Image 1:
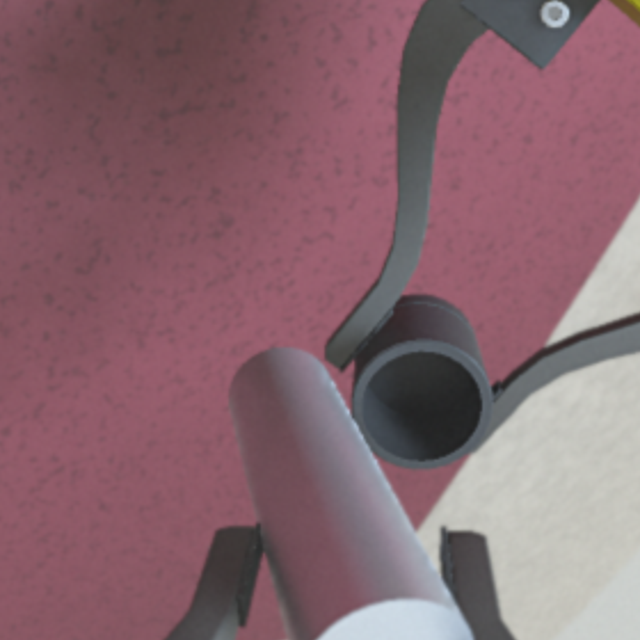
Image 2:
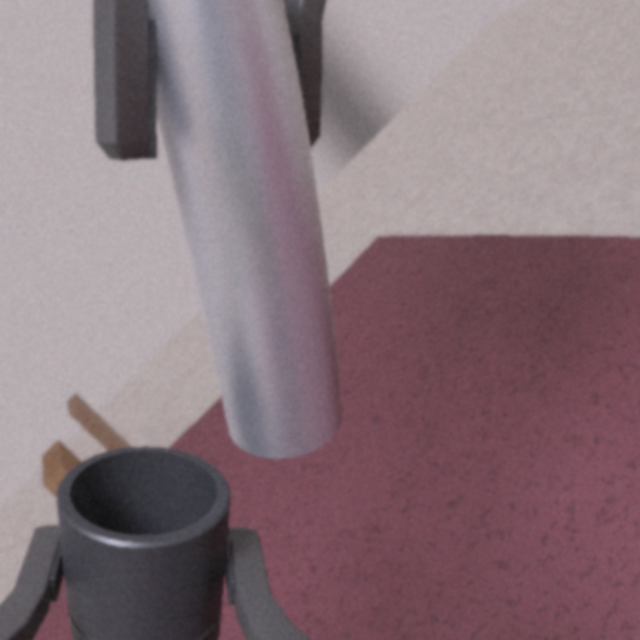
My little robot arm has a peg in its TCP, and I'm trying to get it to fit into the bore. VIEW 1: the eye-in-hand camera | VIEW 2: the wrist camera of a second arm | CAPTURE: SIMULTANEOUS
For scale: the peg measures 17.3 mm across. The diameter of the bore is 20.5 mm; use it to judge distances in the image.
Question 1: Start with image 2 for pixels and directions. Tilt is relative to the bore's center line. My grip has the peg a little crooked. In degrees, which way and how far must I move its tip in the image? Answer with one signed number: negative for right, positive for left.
12°
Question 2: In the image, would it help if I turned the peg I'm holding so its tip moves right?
No
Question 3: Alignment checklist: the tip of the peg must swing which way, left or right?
left
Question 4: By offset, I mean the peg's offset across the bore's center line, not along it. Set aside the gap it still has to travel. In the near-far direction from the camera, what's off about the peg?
It's too far from the camera.
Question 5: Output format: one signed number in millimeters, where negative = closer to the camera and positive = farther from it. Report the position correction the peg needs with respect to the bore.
-12
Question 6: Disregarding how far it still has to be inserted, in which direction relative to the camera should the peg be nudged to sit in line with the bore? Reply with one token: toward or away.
toward
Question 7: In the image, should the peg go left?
Yes
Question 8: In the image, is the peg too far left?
No
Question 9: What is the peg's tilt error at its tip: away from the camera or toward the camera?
The tip is off by 10° away from the camera.
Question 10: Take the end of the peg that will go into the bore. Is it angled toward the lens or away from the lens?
Away from the lens
